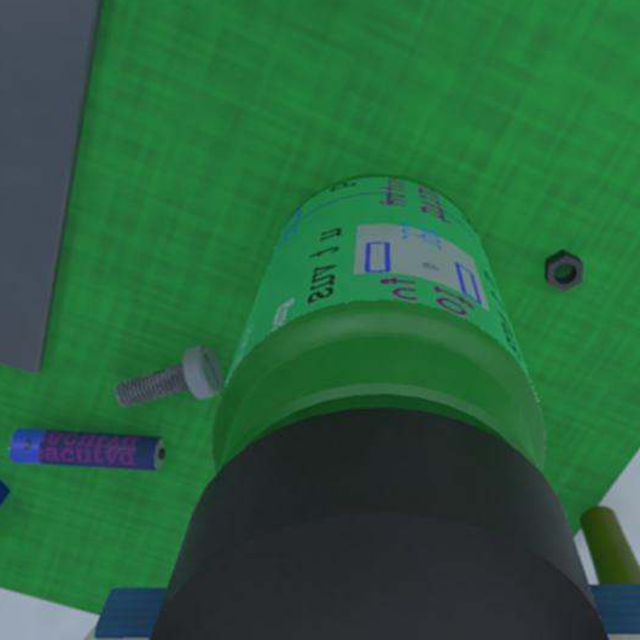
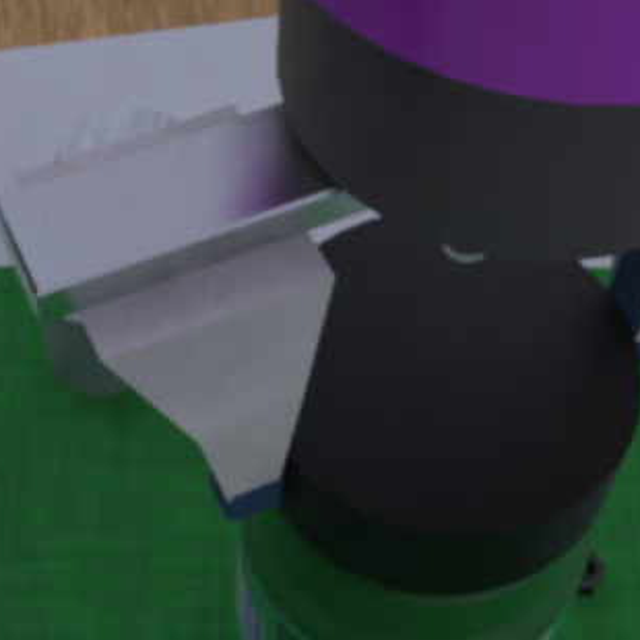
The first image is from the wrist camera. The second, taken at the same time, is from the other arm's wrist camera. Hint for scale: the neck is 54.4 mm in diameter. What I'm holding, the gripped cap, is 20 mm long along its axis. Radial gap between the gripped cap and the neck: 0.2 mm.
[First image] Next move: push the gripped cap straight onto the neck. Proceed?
Yes. It's lined up and straight, so slide it straight on.
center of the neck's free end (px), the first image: (379, 530)
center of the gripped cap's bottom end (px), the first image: (379, 565)
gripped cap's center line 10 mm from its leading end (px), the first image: (379, 621)
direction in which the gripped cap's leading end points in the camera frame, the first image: [-0.01, -0.43, 0.90]
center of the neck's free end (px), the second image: (427, 451)
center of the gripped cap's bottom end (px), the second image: (432, 430)
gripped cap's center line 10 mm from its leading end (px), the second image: (439, 397)
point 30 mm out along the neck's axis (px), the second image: (449, 350)
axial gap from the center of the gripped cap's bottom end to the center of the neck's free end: 7.0 mm
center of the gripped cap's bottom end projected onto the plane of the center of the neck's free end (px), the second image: (427, 451)
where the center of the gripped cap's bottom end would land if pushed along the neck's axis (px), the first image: (379, 531)
